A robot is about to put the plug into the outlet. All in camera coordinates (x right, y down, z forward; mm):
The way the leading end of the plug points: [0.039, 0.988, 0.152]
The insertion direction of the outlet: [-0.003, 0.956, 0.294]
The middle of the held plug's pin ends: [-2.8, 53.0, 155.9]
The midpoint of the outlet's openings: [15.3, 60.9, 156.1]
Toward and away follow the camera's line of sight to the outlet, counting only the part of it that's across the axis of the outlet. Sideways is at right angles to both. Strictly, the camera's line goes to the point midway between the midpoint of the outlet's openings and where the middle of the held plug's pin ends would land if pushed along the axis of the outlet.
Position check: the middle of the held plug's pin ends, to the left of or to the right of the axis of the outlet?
left
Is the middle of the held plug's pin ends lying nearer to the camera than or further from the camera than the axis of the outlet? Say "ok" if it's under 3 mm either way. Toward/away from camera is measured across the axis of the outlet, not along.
ok
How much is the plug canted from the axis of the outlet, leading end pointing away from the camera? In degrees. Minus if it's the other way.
-8
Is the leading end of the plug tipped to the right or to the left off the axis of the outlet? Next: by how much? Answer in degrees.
right, 3°
